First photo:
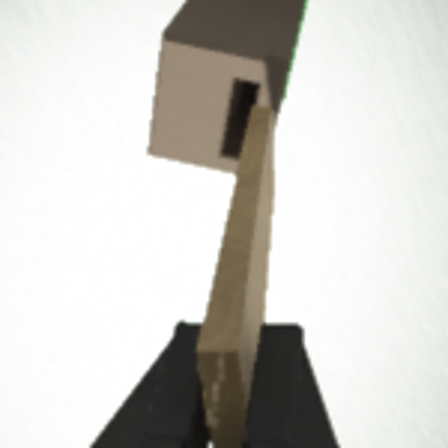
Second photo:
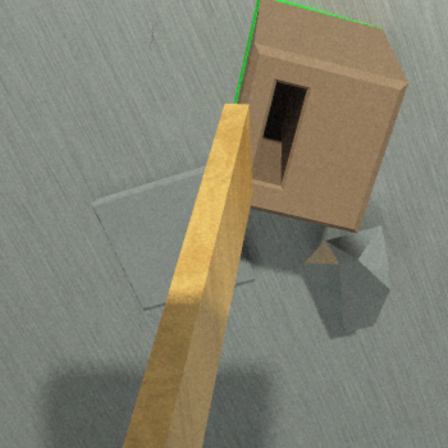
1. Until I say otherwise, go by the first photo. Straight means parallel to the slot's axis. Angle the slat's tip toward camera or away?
toward
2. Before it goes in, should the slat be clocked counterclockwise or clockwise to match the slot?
clockwise
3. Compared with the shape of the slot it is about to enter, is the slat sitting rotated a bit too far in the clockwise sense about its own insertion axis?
No
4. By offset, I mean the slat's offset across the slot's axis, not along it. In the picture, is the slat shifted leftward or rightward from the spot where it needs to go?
It's shifted rightward.
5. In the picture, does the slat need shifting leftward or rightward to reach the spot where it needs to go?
It needs shifting leftward.
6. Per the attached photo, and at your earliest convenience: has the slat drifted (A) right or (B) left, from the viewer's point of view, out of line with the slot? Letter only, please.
A
